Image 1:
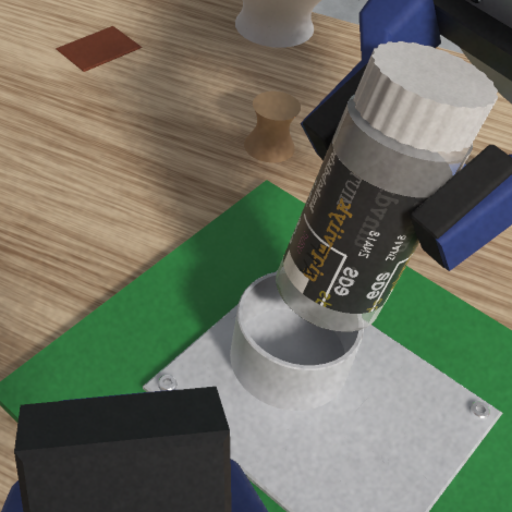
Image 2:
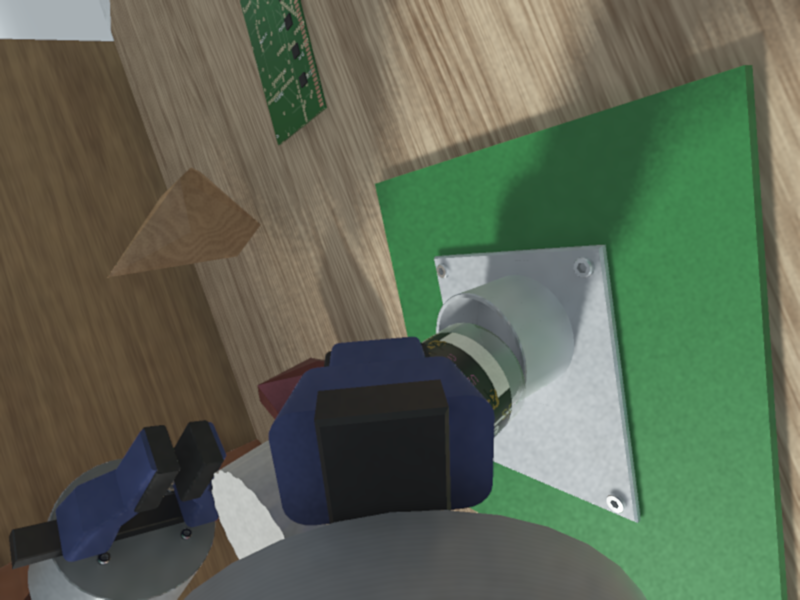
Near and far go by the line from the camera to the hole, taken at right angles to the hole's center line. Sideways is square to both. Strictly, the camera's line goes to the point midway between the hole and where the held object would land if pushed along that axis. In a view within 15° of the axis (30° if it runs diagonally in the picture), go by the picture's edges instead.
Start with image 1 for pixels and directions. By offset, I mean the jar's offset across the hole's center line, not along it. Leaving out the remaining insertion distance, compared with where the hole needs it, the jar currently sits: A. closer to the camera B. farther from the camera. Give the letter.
B
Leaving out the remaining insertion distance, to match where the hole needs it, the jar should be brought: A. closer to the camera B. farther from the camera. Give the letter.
A
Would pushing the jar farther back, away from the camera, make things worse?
Yes
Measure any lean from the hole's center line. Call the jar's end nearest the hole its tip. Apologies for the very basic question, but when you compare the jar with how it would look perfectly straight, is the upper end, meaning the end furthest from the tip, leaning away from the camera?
Yes
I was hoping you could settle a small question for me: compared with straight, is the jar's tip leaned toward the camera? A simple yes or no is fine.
Yes
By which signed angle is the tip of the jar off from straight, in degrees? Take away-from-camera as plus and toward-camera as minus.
-9°
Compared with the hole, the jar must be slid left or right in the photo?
Left
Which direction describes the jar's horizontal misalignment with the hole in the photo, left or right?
Right
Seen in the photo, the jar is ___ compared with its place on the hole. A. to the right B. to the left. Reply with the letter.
A
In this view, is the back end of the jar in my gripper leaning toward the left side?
No
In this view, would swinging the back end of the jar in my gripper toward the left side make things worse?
No
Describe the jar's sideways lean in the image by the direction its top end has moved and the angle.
Right, 7°
